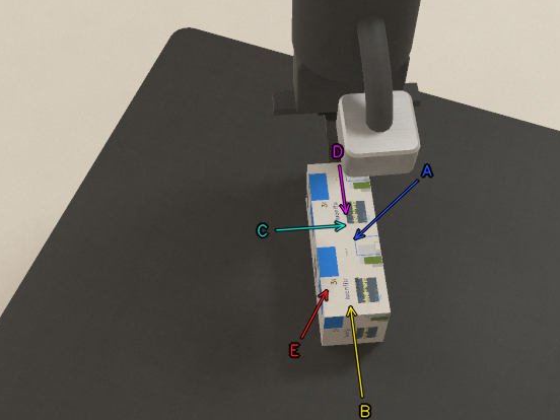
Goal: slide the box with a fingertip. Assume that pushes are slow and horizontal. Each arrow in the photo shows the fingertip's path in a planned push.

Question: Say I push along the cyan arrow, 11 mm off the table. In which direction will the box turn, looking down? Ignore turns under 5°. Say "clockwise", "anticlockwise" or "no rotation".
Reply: clockwise
